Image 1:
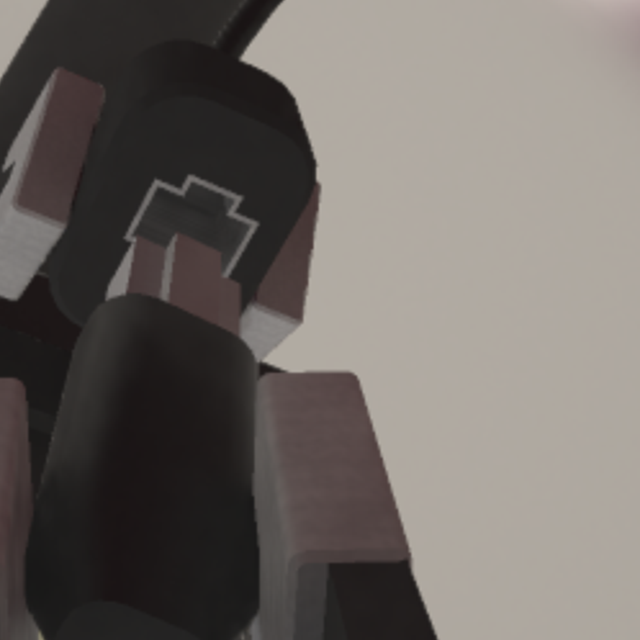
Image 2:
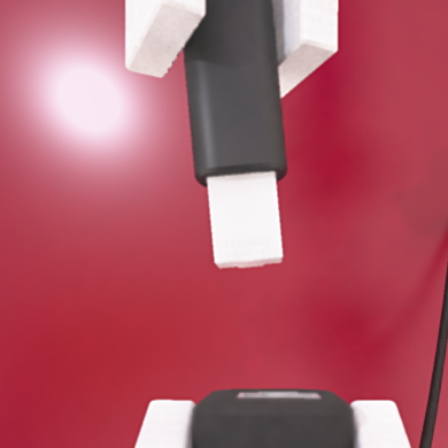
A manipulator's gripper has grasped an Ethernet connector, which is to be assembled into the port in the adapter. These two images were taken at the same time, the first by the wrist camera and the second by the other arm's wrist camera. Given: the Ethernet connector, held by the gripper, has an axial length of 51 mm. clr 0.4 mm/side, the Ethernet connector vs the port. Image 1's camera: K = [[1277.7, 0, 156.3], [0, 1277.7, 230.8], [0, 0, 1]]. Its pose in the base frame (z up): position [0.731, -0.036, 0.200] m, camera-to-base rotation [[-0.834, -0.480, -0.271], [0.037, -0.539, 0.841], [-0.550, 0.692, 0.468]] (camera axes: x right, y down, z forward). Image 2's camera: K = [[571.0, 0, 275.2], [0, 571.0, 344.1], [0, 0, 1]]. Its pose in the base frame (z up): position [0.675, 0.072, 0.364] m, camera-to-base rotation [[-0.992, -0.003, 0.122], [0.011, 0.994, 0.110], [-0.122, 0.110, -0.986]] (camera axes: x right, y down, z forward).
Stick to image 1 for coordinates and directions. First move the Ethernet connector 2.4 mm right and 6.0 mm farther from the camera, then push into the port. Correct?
No. Swing the Ethernet connector's tail end 5 degrees right, pivoting on its tip. Then make that move, and push it straight in.
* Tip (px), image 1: (174, 284)
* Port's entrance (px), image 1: (191, 230)
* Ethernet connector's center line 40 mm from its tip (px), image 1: (144, 544)
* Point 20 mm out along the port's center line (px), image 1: (200, 317)
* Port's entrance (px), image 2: (278, 395)
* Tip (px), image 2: (249, 263)
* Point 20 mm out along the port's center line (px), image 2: (279, 277)
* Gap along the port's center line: 23.1 mm
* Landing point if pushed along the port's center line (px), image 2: (249, 393)
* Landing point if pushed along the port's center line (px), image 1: (166, 186)
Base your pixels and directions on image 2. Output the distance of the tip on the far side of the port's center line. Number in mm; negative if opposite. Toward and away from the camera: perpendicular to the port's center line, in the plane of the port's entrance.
4.0
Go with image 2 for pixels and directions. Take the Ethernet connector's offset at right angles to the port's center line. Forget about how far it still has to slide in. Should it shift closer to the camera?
Yes
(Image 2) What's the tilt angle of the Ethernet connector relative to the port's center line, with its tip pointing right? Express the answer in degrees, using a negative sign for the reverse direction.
5
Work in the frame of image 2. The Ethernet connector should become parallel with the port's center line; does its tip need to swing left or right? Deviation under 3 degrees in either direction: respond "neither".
Left
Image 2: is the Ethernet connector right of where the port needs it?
no
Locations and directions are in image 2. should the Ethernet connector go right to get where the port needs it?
yes
